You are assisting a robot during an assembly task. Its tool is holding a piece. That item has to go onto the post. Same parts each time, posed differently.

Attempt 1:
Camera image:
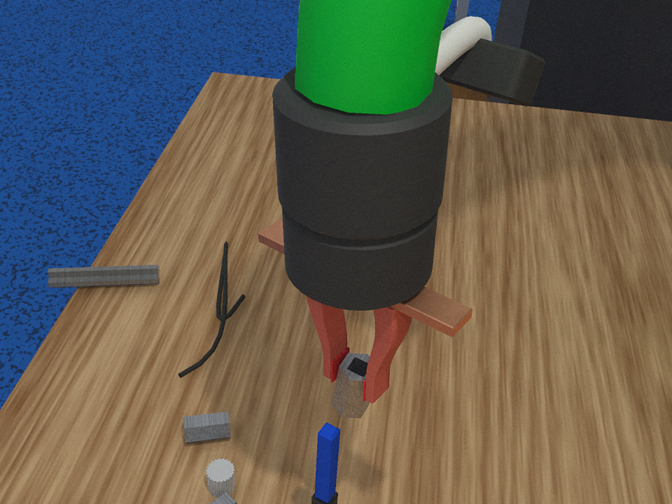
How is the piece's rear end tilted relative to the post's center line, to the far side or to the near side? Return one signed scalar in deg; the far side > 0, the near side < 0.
-3
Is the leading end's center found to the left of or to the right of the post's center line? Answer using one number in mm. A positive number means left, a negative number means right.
-10.3
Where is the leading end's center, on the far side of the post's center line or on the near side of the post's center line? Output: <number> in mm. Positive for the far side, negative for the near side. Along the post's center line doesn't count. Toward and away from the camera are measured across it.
+8.4
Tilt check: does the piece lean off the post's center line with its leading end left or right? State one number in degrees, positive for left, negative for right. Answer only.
+5

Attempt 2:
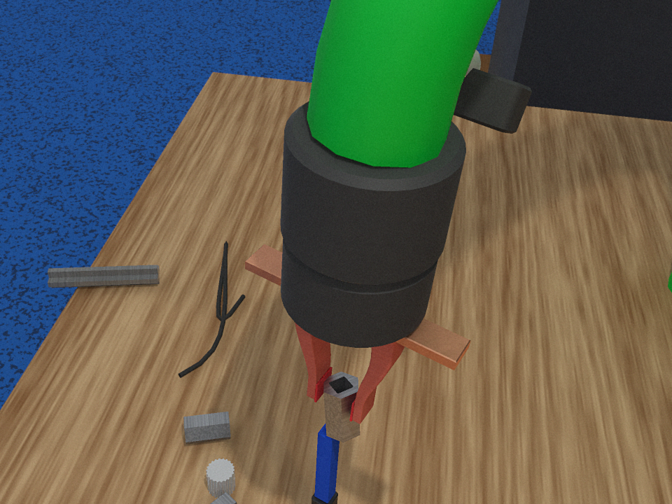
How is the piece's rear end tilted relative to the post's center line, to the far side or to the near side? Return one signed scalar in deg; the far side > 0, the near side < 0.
+6
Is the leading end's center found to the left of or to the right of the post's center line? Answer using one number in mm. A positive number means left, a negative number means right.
-7.6
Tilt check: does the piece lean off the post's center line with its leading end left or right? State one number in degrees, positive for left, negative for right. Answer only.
-5

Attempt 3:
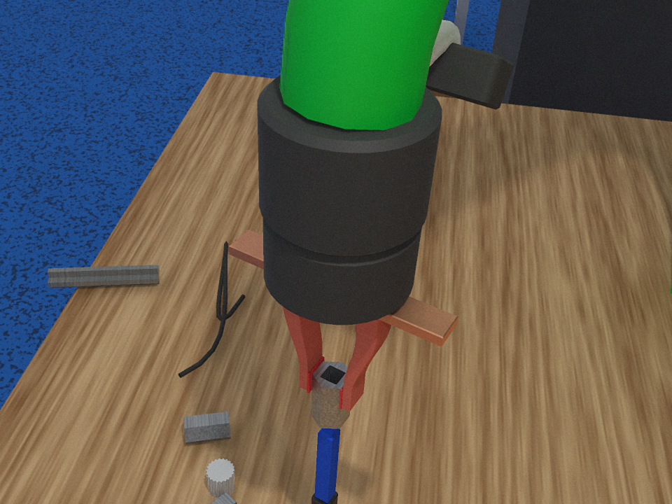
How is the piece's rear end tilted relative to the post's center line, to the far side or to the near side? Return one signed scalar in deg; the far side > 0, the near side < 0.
0
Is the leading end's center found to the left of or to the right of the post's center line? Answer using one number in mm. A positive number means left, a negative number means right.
0.0
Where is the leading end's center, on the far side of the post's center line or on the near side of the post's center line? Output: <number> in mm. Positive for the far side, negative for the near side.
0.0
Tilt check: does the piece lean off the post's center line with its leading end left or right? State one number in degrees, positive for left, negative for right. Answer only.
0

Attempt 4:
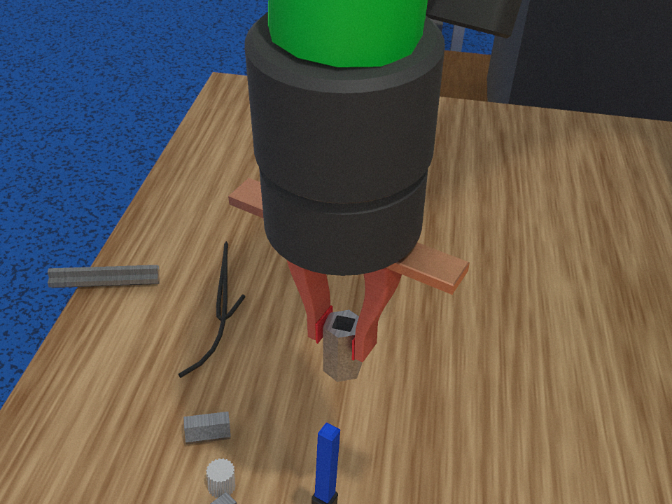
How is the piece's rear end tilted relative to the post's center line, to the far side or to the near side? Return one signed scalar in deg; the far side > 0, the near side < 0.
0
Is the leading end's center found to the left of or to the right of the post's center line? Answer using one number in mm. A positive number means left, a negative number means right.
-4.8
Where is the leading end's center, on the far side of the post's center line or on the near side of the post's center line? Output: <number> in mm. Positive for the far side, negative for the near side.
+8.2
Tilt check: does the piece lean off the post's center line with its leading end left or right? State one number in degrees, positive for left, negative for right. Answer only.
-2

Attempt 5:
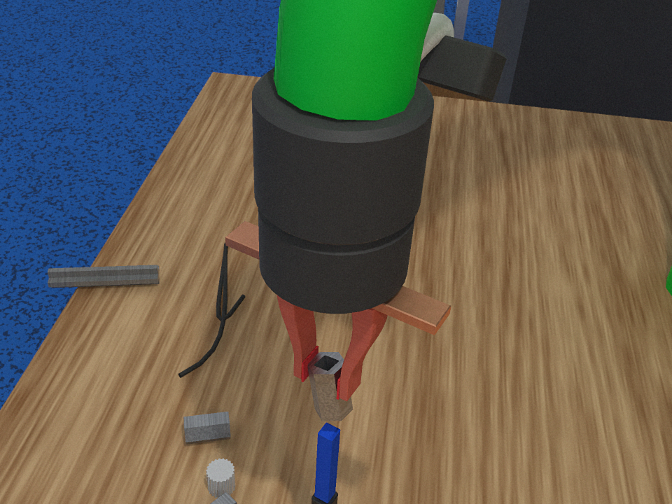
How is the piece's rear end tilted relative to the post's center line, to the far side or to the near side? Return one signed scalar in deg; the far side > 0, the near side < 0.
+8
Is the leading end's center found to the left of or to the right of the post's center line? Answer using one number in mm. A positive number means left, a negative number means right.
-1.8
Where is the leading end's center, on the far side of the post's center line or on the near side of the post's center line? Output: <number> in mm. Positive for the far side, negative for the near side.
+3.2
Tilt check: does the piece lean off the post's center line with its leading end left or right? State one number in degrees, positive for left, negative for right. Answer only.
-10

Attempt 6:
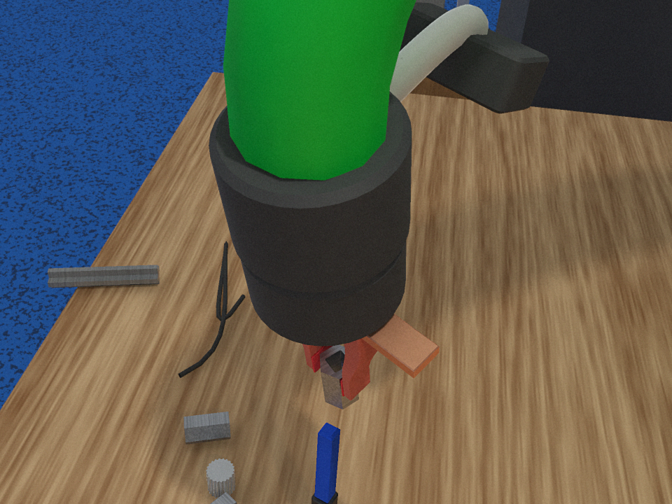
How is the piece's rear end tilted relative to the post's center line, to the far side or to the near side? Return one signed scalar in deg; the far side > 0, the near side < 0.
-12
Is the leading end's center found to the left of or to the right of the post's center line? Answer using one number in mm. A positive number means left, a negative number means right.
-5.2
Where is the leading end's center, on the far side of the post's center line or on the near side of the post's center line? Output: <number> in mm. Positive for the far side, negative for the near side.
+8.4
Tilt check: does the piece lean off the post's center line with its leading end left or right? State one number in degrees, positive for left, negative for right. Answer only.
-6
